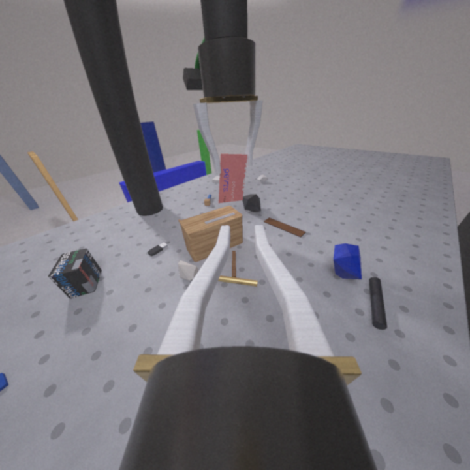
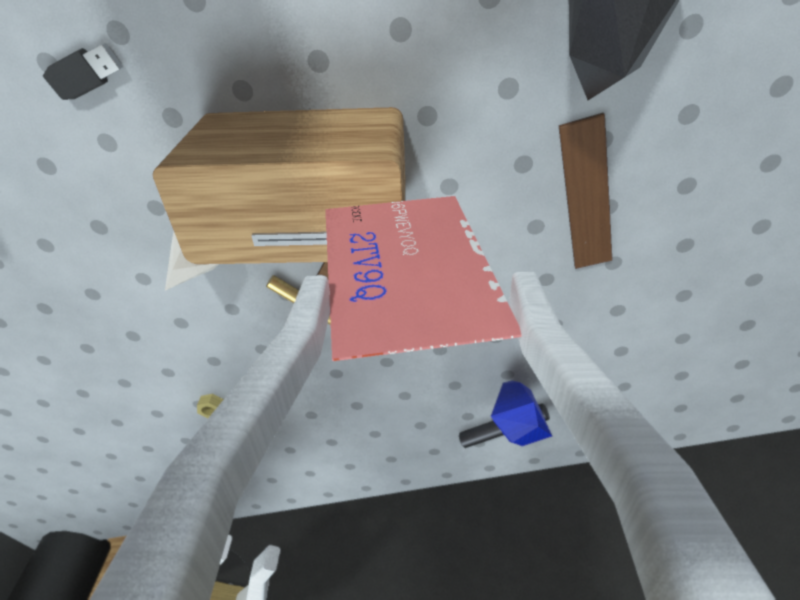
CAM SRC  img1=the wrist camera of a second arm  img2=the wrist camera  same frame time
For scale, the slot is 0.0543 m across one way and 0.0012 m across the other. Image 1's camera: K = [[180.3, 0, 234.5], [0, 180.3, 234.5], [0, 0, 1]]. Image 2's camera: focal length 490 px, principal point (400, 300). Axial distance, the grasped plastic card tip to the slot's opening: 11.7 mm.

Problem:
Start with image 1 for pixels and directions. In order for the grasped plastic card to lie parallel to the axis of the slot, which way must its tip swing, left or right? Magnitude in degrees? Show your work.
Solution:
Tip at (230, 201)
50 mm back along its center line: (232, 175)
If it were straight, that would be at (229, 176)
The difference has a component of 3.8 px right
At about 0.55 px/mm, that's 3.8 / 0.55 = 6.9 mm
Its tail end leans asin(6.9 / 50) = 8° that way, so its tip points left
Answer: Right, 8°

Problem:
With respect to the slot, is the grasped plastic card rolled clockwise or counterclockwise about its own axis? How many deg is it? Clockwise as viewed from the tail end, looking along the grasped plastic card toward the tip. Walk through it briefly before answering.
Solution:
Across its tip, its midline runs from (219, 203) to (241, 200)
Matched to the slot, that would run from (219, 203) to (241, 200)
So it's rolled about 0°
Answer: 0°

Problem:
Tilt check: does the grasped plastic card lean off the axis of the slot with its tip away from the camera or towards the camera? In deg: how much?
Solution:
Towards, 5°

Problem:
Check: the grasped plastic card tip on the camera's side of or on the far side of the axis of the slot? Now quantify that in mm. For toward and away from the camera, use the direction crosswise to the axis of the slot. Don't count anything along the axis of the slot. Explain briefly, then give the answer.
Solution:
Image 1: tip at (230, 201), slot at (220, 217)
Image 2: tip at (390, 203), slot at (315, 239)
Let g be the gap along the axis, d the offset away from image 1's camera, and s the offset to the right in image 1
s ≈ 22.4 mm
In image 1 it looks 28.9 mm out along the axis: 0.86 g + 0.5 d - 0.02 s = 28.9
In image 2 it looks -23.1 mm out along the axis: 0.57 g - 0.82 d + 0.07 s = -23.1
Solving: g = 11.8 mm, d = 38.3 mm
Answer: Far side, 38.3 mm

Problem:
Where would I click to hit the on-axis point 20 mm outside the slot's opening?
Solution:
(219, 207)

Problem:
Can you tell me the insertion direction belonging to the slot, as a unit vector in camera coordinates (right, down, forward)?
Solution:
[0.04, 0.81, 0.59]

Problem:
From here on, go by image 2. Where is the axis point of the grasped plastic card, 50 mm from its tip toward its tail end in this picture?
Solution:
(409, 273)

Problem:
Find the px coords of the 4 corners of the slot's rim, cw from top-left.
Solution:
(259, 239), (370, 237), (371, 239), (260, 241)

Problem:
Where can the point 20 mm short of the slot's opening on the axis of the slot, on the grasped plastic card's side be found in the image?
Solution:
(308, 264)

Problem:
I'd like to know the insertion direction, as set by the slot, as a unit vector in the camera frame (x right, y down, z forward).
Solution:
[0.02, -0.64, 0.76]

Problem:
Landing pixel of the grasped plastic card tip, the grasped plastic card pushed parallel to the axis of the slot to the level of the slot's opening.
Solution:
(391, 189)

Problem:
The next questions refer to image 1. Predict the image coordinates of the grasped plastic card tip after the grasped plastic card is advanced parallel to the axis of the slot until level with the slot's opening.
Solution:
(231, 207)

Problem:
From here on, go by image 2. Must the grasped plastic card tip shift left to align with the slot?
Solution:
Yes

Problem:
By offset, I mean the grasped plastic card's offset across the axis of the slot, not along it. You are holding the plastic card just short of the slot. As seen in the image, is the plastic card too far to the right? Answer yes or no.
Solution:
Yes
